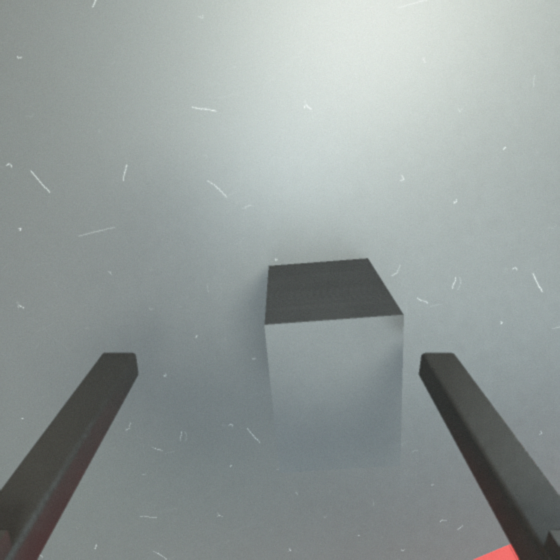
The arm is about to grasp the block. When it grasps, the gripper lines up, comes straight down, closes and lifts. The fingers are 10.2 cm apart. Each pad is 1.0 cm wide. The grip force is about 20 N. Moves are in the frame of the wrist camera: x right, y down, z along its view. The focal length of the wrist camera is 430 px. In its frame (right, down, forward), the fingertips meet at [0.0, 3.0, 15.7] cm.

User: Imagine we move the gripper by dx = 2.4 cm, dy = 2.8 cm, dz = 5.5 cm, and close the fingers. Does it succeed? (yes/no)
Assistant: yes

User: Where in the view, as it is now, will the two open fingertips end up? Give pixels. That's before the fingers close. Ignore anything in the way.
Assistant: [223, 398] and [430, 398]

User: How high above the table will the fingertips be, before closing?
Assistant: 4.8 cm

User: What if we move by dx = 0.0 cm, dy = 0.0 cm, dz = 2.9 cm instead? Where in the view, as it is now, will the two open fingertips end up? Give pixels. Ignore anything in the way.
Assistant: [160, 349] and [397, 349]

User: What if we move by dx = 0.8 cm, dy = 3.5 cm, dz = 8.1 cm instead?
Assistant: [202, 397] and [386, 397]

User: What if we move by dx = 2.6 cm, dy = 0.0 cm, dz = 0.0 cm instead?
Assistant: [209, 362] and [489, 362]

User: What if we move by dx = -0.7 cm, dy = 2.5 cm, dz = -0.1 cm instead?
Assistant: [119, 432] and [400, 432]

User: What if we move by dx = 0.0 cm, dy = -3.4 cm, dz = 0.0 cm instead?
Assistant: [138, 268] and [418, 269]

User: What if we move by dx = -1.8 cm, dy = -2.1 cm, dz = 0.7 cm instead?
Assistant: [99, 304] and [366, 304]

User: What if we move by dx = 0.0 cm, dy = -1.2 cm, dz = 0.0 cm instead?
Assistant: [138, 330] and [418, 330]

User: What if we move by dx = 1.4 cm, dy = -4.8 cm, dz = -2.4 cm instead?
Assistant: [160, 223] and [489, 223]
